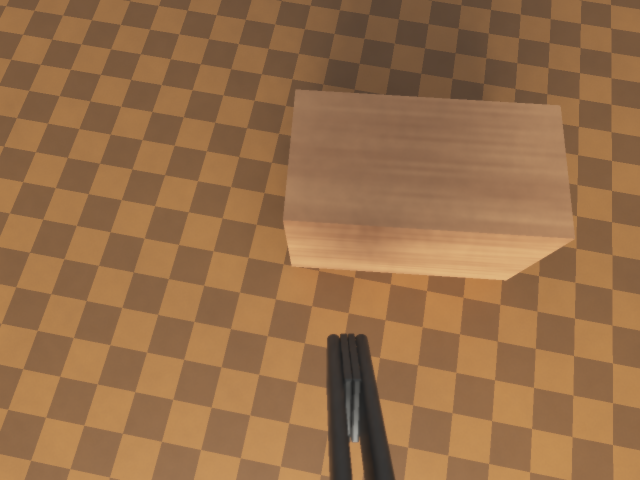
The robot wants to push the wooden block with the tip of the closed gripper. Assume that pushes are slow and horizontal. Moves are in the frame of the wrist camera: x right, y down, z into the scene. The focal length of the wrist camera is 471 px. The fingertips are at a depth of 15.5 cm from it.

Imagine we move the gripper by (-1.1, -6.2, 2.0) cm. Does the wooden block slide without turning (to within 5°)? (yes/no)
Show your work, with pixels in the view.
The push goes from (346, 361) to (313, 181).
In the view, it goes mostly up.
The center of mass is at (411, 194). Projected to the push's height, it's at (419, 177).
The push's line passes left of the center of mass.
Pushing up, left of the center of mass, turns it clockwise.
Answer: no

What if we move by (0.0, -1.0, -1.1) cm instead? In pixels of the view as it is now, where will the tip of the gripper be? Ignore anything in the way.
(348, 336)

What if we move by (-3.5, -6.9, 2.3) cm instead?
(250, 163)
